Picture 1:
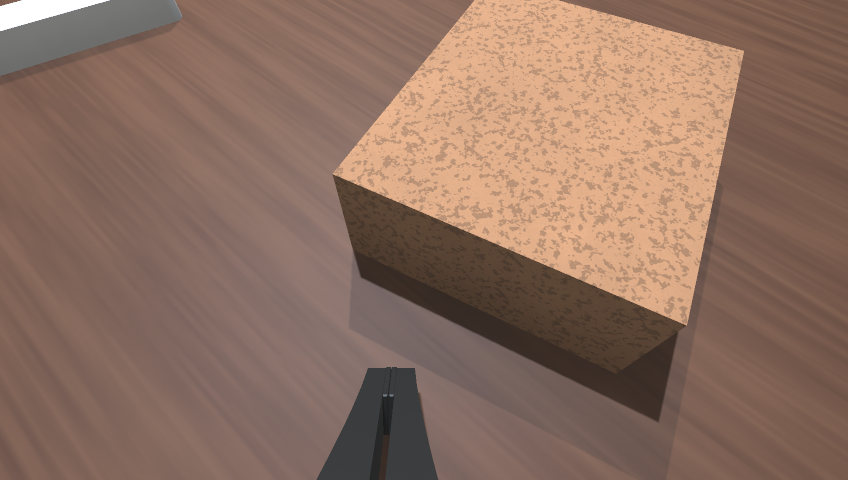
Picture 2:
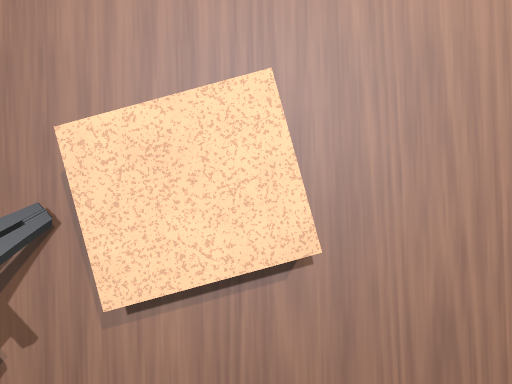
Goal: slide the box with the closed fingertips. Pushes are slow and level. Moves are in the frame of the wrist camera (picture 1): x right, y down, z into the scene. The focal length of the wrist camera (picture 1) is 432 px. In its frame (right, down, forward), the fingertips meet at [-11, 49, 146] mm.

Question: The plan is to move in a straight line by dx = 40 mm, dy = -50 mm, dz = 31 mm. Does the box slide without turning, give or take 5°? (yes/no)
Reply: yes
